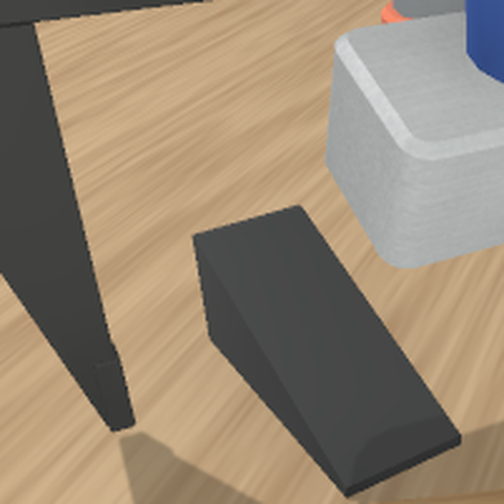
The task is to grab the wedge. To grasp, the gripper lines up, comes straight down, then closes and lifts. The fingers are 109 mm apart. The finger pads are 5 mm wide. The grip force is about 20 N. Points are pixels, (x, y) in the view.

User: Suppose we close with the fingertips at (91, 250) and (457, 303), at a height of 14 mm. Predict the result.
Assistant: It slips out as the fingers close.
